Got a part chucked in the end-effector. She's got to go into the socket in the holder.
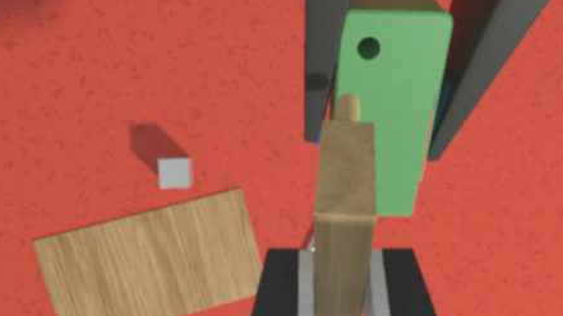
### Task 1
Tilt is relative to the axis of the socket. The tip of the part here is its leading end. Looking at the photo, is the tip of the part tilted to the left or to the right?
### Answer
To the right.
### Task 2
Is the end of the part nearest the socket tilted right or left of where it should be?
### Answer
right
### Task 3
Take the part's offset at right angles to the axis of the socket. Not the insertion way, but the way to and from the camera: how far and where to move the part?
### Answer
7.1 mm closer to the camera
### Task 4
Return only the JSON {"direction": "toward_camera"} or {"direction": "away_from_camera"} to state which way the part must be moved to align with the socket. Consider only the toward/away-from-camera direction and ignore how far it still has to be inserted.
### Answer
{"direction": "toward_camera"}
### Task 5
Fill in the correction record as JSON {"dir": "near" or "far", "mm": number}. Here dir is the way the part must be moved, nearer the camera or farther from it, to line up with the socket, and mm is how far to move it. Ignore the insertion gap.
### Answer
{"dir": "near", "mm": 7.1}
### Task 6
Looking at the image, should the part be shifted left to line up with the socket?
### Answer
No
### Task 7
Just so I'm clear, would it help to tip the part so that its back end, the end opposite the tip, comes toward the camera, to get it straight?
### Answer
Yes
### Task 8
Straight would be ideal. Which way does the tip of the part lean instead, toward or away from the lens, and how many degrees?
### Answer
Toward the lens, 10°
